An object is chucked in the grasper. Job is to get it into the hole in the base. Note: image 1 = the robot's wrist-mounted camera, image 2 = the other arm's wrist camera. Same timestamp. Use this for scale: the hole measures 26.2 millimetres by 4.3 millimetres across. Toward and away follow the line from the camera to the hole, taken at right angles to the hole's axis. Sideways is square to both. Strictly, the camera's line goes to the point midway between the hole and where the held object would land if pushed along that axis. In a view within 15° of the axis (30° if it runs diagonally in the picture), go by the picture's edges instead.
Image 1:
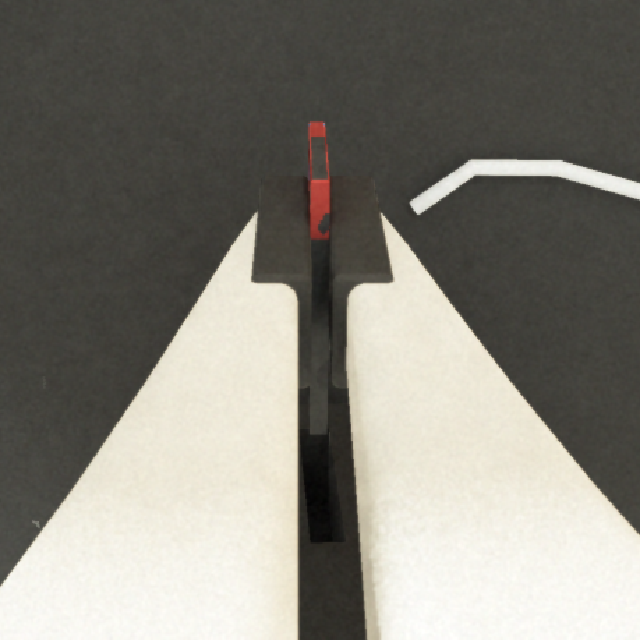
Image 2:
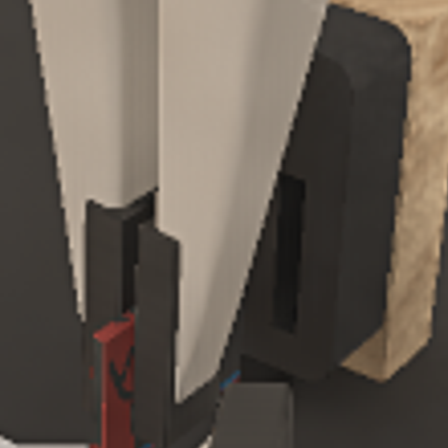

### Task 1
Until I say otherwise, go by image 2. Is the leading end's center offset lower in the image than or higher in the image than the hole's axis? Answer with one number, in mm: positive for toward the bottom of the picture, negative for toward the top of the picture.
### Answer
2
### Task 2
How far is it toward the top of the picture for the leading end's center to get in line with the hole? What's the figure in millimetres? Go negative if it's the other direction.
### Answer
2
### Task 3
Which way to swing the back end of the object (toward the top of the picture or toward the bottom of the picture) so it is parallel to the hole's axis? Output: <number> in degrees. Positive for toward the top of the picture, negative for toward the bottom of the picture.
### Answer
0
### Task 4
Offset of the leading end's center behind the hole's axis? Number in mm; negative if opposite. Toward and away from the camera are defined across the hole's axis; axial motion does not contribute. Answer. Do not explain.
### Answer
1
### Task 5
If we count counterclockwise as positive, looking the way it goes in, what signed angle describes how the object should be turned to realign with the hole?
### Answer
3°
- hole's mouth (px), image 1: [320, 481]
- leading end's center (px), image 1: [316, 386]
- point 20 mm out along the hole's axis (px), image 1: [321, 343]
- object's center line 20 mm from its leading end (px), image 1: [317, 242]
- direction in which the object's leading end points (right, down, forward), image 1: [0.00, 0.94, 0.35]
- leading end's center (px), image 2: [240, 307]
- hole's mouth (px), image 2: [288, 256]
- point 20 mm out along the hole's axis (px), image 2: [208, 315]
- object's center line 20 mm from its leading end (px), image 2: [154, 372]
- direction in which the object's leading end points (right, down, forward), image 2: [0.51, -0.49, 0.70]
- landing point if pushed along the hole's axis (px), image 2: [289, 270]
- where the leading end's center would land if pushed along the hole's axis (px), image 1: [316, 471]
